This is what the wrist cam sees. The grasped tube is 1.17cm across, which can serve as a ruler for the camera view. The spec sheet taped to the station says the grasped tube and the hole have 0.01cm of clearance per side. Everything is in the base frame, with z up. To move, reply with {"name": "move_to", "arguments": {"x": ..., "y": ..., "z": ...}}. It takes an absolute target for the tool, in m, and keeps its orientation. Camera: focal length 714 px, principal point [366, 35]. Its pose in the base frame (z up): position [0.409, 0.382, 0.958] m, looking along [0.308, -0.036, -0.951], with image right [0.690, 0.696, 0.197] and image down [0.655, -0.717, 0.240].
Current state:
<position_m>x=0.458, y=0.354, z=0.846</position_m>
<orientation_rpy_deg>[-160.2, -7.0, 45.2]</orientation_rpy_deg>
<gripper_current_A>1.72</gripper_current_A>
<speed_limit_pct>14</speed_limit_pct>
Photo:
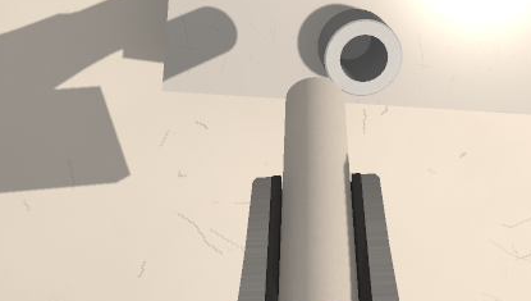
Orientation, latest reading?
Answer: [-160.2, -7.0, 45.2]

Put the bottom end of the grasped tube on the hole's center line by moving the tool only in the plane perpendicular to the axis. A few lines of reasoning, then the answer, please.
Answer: Now at x=0.458, y=0.354, z=0.846
Move by x=0.012, y=0.011, z=0.000
x: 0.458 + 0.012 = 0.470
y: 0.354 + 0.011 = 0.365
z: 0.846 + 0.000 = 0.846
Final answer: {"name": "move_to", "arguments": {"x": 0.470, "y": 0.365, "z": 0.846}}

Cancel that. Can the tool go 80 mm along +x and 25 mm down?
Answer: {"name": "move_to", "arguments": {"x": 0.538, "y": 0.354, "z": 0.821}}
